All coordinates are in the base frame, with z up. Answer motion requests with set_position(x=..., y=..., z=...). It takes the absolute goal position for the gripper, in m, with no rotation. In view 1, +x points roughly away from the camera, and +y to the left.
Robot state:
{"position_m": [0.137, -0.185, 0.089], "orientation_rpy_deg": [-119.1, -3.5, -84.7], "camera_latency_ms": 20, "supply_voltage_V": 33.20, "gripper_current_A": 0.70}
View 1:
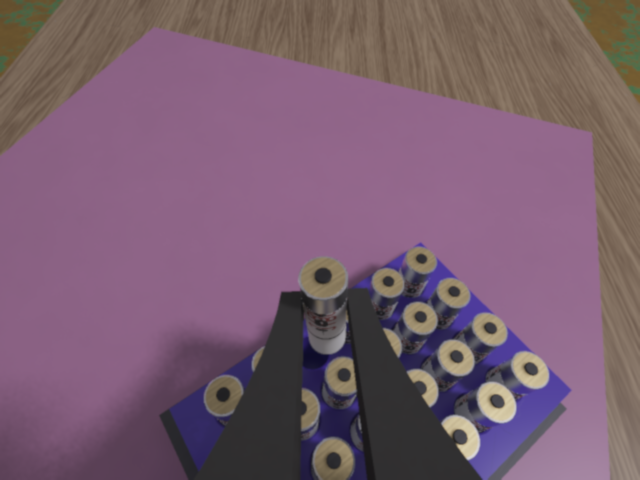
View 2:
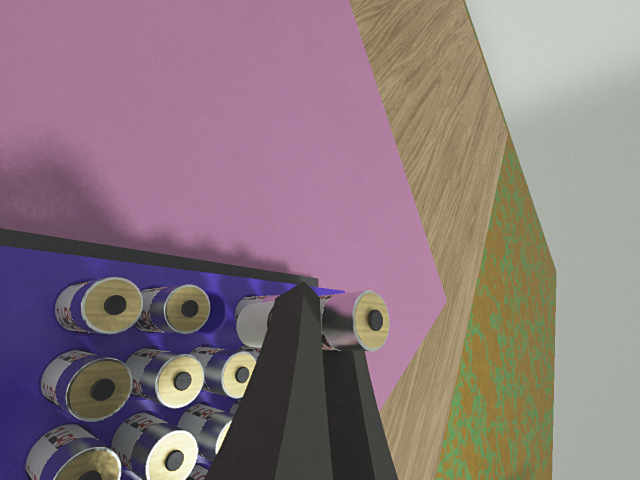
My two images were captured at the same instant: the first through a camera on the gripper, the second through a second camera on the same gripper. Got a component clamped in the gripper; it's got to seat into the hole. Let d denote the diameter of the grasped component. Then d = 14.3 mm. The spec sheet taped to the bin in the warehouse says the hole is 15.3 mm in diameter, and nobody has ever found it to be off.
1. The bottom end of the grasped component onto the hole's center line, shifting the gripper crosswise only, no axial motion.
set_position(x=0.138, y=-0.180, z=0.089)
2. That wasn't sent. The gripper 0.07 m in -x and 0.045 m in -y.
set_position(x=0.067, y=-0.230, z=0.089)
